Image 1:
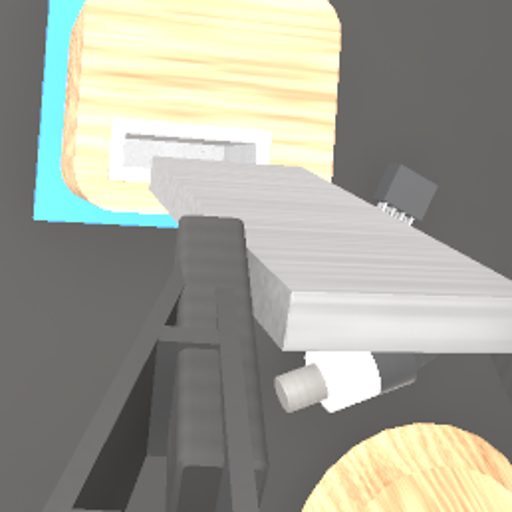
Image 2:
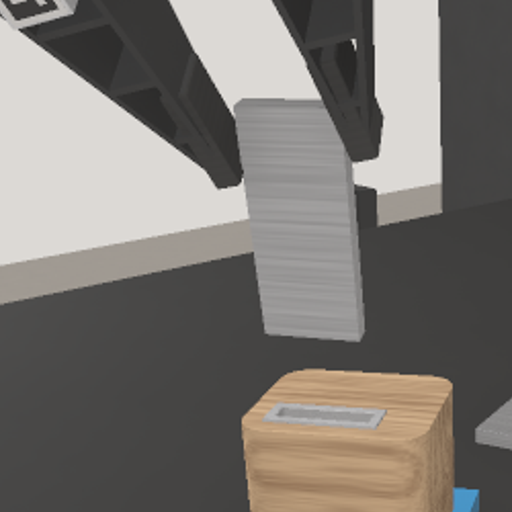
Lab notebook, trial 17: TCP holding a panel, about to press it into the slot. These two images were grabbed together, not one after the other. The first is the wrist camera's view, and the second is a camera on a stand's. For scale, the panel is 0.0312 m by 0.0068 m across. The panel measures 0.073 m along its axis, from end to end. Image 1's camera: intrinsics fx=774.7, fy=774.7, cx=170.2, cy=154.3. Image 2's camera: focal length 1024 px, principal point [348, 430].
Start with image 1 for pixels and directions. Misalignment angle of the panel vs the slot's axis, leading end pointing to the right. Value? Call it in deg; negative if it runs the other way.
-1
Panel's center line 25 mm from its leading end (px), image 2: [307, 261]
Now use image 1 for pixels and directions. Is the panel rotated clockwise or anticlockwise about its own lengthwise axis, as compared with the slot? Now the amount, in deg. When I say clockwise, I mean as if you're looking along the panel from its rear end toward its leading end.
0 degrees
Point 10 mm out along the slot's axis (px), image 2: [322, 386]
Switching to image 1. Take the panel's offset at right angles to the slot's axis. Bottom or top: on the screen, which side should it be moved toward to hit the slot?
top
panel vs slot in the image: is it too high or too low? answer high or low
low
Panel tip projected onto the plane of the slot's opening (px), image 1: [191, 175]
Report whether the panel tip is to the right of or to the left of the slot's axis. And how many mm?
0 mm
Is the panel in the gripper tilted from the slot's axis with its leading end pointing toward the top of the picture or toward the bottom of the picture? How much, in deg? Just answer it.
Up, 12 degrees
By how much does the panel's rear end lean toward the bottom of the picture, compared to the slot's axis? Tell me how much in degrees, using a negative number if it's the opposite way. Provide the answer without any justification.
12
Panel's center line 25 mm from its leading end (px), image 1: [269, 210]
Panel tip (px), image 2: [315, 332]
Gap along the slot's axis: 30 mm
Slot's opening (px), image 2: [324, 414]
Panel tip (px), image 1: [226, 177]
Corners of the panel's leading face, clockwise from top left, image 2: [272, 323], [365, 331], [359, 342], [265, 334]
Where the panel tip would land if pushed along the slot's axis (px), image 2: [320, 419]
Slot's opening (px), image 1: [191, 154]
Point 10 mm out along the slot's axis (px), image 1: [202, 154]
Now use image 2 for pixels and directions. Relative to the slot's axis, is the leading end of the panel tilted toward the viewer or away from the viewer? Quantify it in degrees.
Away, 12 degrees
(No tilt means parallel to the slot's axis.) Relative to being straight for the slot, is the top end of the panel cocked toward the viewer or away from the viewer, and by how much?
Toward the viewer, 12°
